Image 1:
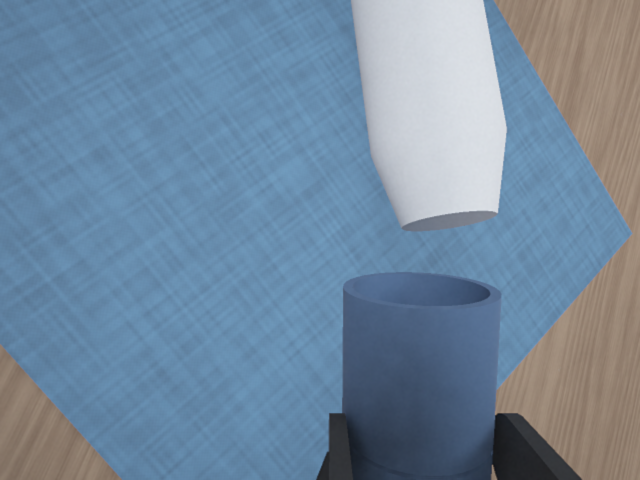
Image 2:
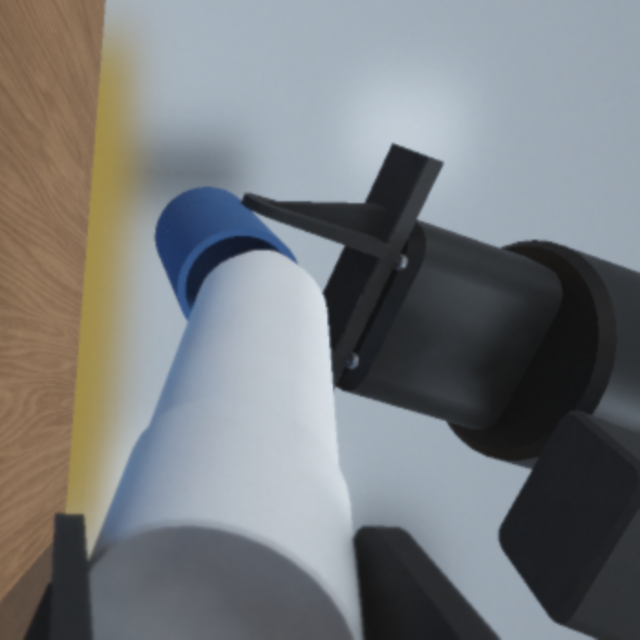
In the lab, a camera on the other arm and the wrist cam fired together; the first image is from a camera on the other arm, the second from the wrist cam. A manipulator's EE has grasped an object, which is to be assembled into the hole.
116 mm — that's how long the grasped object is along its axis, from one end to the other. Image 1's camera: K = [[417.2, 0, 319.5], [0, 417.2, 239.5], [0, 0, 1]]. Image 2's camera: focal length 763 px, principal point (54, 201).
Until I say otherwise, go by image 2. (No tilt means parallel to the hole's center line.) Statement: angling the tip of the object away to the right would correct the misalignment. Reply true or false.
false
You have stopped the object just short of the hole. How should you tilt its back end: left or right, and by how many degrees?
Right, 17°
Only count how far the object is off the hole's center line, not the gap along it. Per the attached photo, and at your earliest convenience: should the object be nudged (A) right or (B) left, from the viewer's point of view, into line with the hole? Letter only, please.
B
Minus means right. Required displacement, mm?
2.3 mm
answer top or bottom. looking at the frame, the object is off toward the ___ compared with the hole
top
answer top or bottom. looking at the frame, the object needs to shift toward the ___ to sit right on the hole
bottom
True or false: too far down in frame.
False
